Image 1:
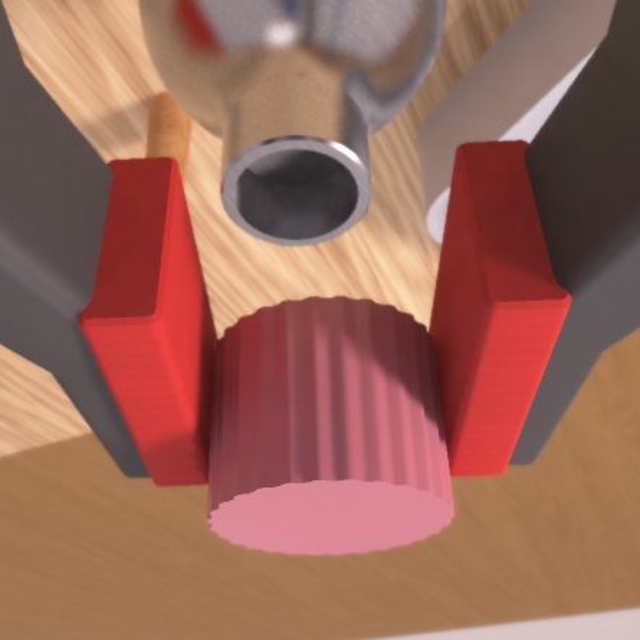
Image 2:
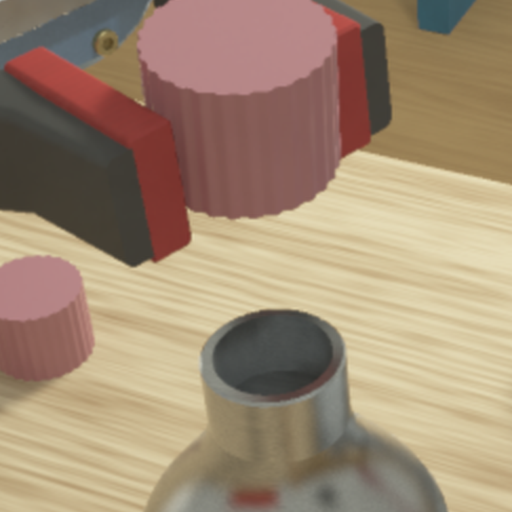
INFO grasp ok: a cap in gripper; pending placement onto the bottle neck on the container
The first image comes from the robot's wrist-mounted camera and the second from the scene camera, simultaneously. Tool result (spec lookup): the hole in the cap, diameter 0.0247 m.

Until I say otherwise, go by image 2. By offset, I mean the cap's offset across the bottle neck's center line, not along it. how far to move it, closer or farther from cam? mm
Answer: closer, 6.5 mm

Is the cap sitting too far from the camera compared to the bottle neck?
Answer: Yes

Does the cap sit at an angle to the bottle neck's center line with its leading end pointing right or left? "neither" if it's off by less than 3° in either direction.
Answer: neither

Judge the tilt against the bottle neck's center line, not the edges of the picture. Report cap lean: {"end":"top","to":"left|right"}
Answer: {"end":"top","to":"right"}

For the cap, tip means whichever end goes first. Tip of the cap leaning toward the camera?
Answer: No

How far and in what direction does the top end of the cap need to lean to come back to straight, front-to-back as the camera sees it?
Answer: 2° away from the camera
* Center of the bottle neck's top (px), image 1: (296, 197)
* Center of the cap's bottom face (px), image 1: (323, 358)
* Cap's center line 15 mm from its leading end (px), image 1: (328, 466)
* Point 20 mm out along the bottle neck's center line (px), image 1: (298, 300)
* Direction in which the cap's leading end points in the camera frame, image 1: [-0.02, -0.90, 0.44]
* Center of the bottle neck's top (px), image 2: (272, 354)
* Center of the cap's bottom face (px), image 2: (246, 160)
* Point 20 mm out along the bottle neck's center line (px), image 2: (261, 256)
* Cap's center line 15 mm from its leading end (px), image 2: (240, 77)
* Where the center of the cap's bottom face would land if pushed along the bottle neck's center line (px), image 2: (266, 328)
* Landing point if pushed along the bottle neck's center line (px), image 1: (316, 169)
